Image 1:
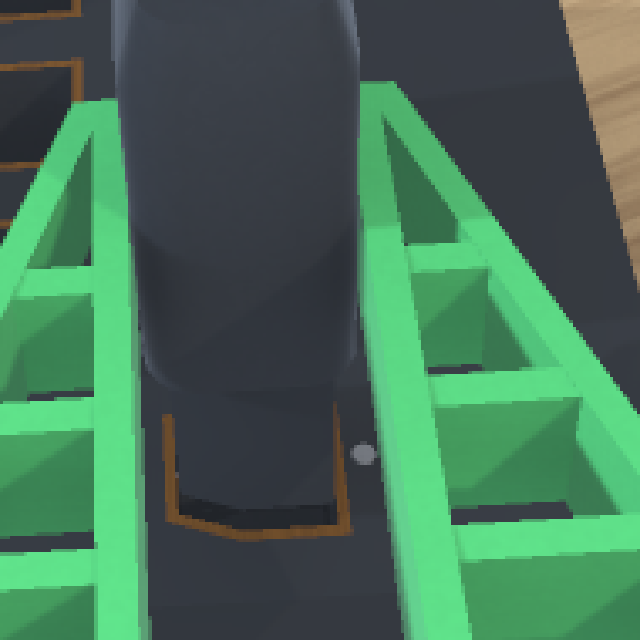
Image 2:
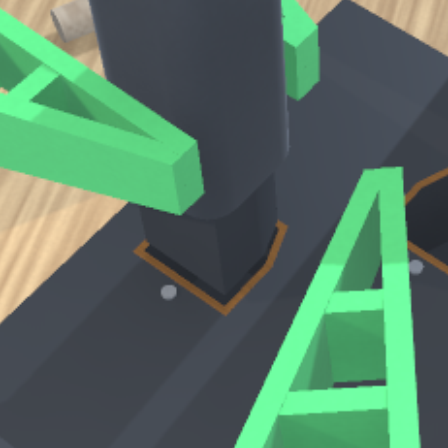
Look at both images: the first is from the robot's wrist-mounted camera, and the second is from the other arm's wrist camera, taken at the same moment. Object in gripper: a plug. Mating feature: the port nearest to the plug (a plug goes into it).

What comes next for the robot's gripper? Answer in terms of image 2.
It's lined up and straight, so slide it straight in.
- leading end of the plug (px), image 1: (252, 445)
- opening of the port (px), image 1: (253, 462)
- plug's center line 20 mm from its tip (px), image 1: (245, 294)
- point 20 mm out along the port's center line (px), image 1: (247, 313)
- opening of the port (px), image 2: (217, 243)
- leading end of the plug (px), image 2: (218, 236)
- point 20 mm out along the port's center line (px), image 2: (205, 152)
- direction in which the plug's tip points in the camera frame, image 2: [-0.03, 0.56, 0.83]
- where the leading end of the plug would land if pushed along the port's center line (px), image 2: (219, 244)
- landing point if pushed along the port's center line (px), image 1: (253, 460)

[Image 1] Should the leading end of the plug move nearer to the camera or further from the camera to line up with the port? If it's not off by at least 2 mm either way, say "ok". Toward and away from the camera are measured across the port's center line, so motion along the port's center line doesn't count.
ok
